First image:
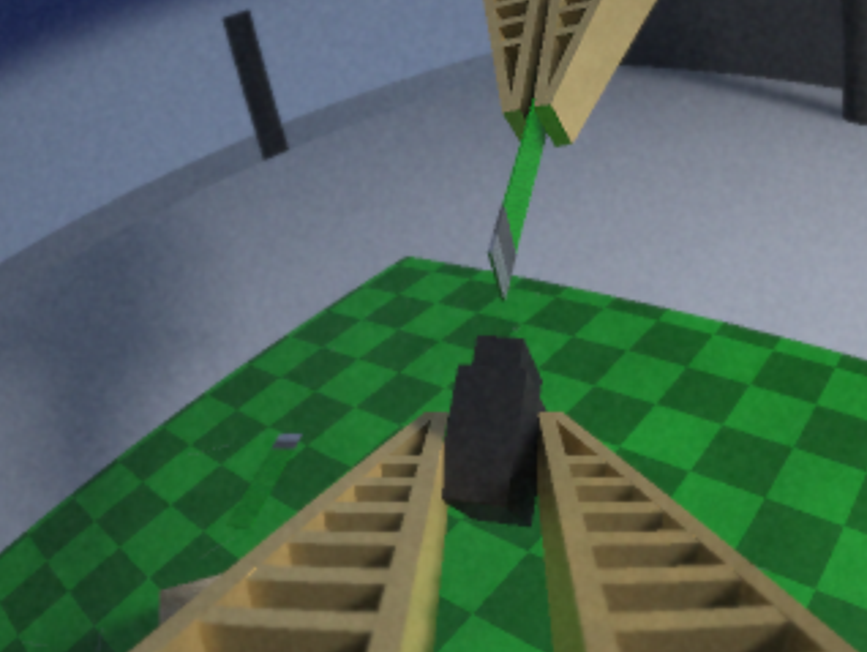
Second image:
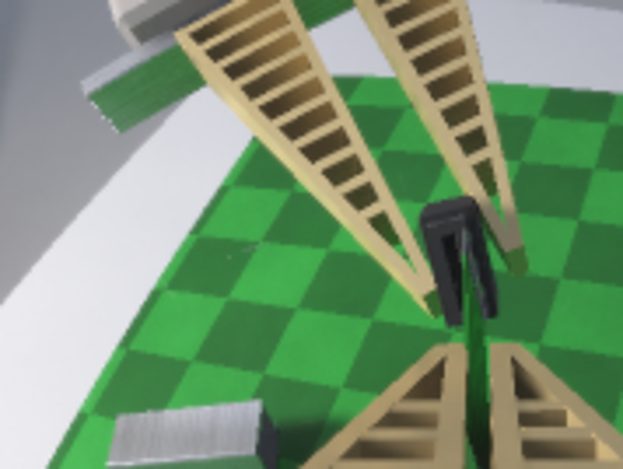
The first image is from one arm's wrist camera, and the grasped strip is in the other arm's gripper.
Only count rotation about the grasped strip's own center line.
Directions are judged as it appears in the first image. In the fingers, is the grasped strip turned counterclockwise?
no

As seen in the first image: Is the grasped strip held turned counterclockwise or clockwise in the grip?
clockwise

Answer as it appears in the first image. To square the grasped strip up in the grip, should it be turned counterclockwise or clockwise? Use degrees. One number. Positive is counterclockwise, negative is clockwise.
13

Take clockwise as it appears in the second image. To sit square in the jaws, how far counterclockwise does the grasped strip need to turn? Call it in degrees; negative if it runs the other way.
-13
